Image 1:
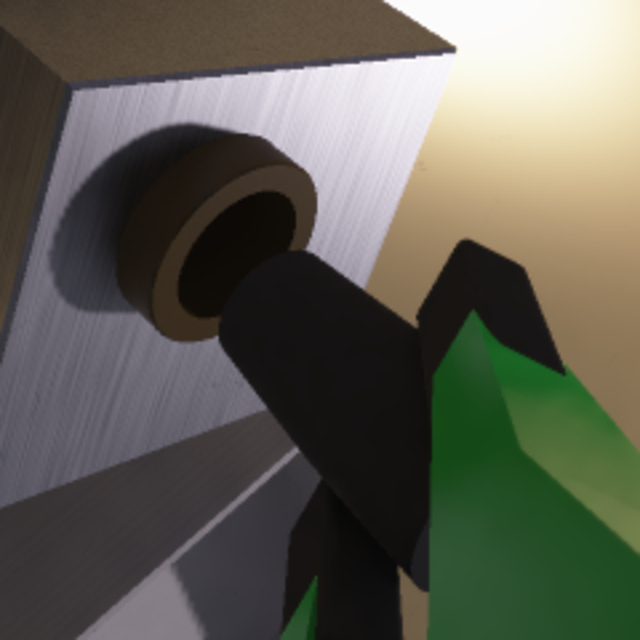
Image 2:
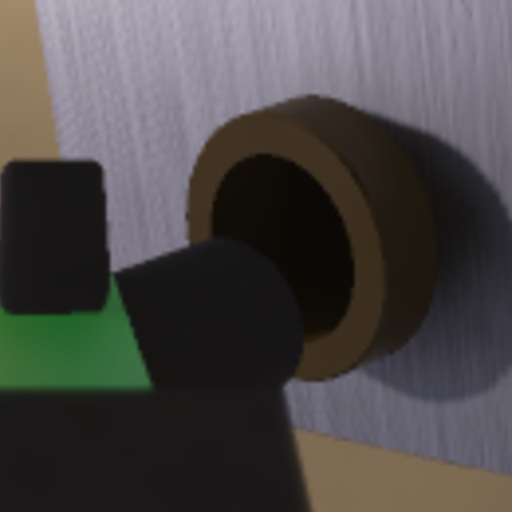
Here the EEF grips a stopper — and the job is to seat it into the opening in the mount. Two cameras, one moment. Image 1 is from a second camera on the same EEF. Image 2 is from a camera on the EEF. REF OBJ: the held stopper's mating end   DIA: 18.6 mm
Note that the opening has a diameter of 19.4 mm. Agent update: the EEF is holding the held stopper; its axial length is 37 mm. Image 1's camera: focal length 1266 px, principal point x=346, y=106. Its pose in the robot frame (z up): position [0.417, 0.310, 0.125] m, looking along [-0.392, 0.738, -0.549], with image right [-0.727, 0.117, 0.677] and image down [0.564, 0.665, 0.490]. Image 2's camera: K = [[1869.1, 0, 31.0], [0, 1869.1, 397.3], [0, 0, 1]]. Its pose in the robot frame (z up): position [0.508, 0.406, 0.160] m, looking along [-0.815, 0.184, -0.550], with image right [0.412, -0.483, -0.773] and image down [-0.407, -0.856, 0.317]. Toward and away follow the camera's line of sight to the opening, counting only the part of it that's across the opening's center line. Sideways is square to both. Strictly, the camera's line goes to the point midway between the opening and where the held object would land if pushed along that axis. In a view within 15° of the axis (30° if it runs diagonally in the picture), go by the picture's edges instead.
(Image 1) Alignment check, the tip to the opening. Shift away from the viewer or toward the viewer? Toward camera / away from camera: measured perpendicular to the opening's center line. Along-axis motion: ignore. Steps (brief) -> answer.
Image 1: tip at x=273, y=306, opening at x=238, y=255
Image 2: tip at x=236, y=317, opening at x=280, y=250
Let g be the gap along the axis, d the offset away from image 1's camera, and s the offset downward in image 1
s ≈ 1.8 mm
In image 1 it looks 7.0 mm out along the axis: 0.84 g + 0.54 d = 7.0
In image 2 it looks 4.3 mm across the axis (down is positive): -0.85 d - 0.53 s = 4.3
Solving: g = 12.3 mm, d = -6.2 mm
Answer: Away
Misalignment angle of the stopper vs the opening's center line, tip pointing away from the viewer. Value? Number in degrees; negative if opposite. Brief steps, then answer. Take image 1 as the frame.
If it were straight, the stopper would be seen about 60° from end-on
It's seen about 54° from end-on
Its rear end leans 60 - 54 = 6° toward the viewer, so its tip points away from the viewer
Answer: 6
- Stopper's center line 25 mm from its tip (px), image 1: x=411, y=440
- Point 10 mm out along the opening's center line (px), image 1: x=290, y=300
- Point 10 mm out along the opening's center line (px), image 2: x=206, y=279
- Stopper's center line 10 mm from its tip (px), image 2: x=165, y=355
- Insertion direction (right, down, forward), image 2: [0.77, -0.32, 0.55]
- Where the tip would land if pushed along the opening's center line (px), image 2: x=327, y=279
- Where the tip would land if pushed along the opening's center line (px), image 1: x=208, y=248
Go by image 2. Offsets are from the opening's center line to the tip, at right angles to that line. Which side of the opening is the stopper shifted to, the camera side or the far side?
The camera side, 4.8 mm.
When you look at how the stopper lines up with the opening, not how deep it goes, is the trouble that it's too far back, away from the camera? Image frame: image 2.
No
